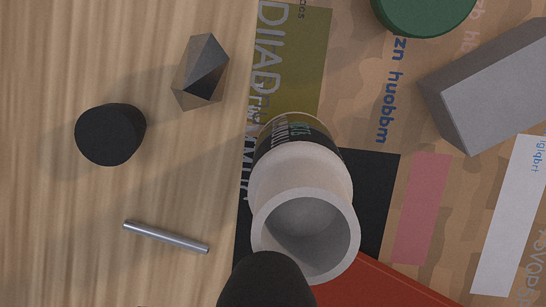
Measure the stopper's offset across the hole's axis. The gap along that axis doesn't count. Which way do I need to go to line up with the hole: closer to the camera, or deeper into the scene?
Closer to the camera.
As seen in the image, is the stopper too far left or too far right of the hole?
Too far left
